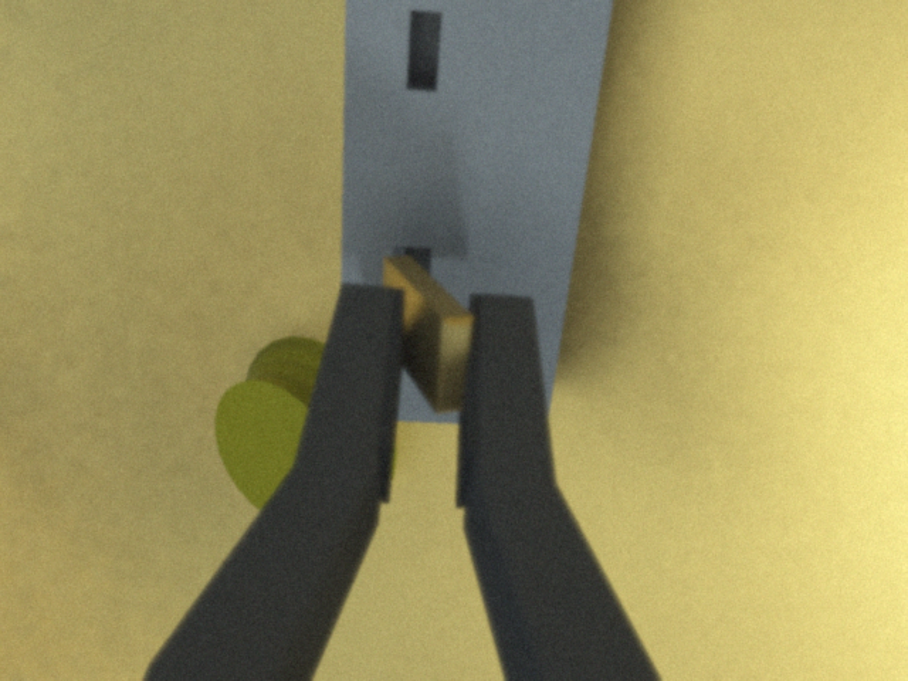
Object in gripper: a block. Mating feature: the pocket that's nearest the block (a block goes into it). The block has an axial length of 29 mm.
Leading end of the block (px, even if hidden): (393, 294)
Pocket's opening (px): (409, 291)
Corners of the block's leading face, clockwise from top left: (386, 259), (403, 258), (400, 328), (383, 330)
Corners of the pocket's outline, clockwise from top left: (392, 245), (432, 248), (426, 334), (388, 332)
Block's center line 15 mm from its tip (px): (422, 328)
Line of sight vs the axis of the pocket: 20 degrees
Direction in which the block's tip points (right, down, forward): [-0.36, -0.39, 0.85]
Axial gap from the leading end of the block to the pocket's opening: 8.0 mm
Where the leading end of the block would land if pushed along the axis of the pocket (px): (395, 279)
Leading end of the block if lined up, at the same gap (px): (409, 307)
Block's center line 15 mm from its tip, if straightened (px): (390, 329)

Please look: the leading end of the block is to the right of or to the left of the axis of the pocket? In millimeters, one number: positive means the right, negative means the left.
-2.8

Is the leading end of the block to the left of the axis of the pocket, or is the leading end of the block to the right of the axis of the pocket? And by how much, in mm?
Left, 2.8 mm

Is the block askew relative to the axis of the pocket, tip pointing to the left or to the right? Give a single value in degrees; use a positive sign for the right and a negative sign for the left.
-18

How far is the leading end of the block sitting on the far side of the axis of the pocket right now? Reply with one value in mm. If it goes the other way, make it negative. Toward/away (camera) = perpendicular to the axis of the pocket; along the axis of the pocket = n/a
-2.2

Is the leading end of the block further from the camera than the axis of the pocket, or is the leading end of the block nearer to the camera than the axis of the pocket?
Nearer
